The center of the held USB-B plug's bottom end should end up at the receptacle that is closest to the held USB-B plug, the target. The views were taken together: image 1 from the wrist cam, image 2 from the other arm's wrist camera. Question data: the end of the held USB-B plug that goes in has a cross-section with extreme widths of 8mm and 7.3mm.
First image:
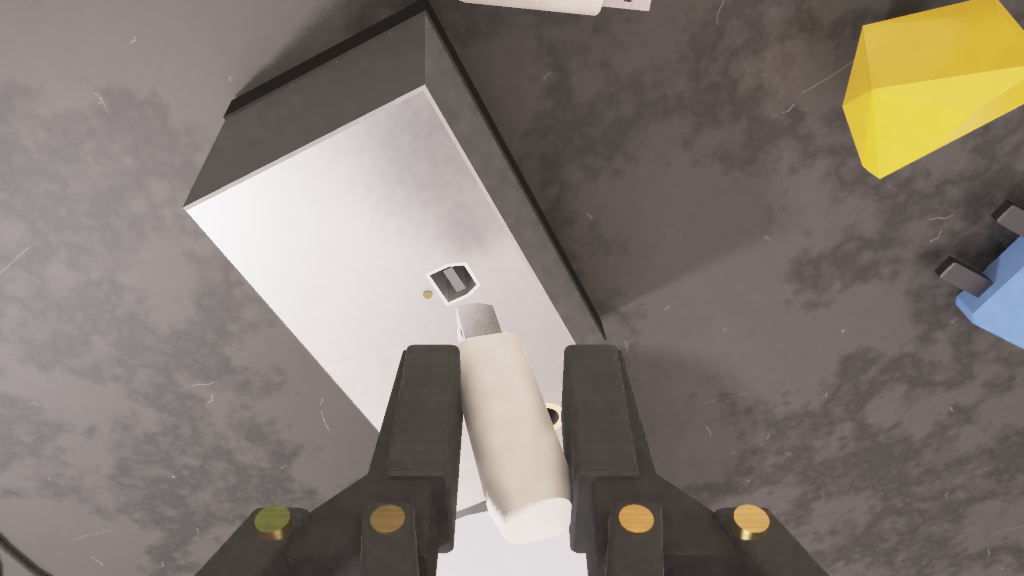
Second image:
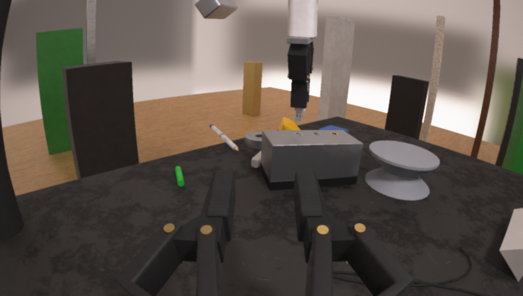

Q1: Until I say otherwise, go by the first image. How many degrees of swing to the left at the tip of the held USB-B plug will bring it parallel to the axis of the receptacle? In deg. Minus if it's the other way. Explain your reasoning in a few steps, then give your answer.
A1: Tip at x=474, y=318
30 mm back along its center line: x=509, y=430
If it were straight, that would be at x=483, y=428
The difference has a component of 26.6 px to the right
At about 5.93 px/mm, that's 26.6 / 5.93 = 4.5 mm
Its tail end leans asin(4.5 / 30) = 9° that way, so its tip points to the left
=> -9
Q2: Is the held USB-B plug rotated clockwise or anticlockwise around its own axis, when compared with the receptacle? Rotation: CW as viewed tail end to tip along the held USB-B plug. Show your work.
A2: Across its tip, its midline runs from x=456, y=320 to x=492, y=315
Matched to the receptacle, that would run from x=458, y=326 to x=490, y=309
So it's rolled about 26° clockwise
=> Clockwise
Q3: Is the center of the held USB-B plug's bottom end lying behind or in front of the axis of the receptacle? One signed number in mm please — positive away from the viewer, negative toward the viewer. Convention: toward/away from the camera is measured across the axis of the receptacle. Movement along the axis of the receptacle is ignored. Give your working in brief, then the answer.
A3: The first image: tip at x=474, y=318, receptacle at x=454, y=281
The second image: tip at x=298, y=120, receptacle at x=298, y=133
Let g be the gap along the axis, d the offset away from the first image's camera, and s the offset to the right in the first image
s ≈ 3.6 mm
In the first image it looks 7.3 mm out along the axis: 0.58 g + 0.81 d - 0.01 s = 7.3
In the second image it looks 15.7 mm out along the axis: 0.96 g - 0.02 d + 0.29 s = 15.7
Solving: g = 15.2 mm, d = -1.8 mm
=> -1.8
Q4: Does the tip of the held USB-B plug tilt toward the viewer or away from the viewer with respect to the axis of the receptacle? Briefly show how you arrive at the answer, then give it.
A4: Tip at x=474, y=318
30 mm back along its center line: x=509, y=430
If it were straight, that would be at x=483, y=428
The difference has a component of 4.8 px away from the viewer
At about 4.15 px/mm, that's 4.8 / 4.15 = 1.2 mm
Its tail end leans asin(1.2 / 30) = 2° that way, so its tip points toward the viewer
=> Toward
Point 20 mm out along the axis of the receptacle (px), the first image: x=457, y=341
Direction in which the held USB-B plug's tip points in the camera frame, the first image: [-0.23, -0.60, 0.76]
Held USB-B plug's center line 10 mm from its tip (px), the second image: x=299, y=112
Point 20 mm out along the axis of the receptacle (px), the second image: x=299, y=117
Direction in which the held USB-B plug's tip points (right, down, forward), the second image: [-0.12, 0.97, 0.22]
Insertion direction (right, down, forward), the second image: [-0.05, 0.93, 0.35]
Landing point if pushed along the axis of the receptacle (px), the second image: x=297, y=132
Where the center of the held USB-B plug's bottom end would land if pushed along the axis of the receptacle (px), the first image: x=471, y=273
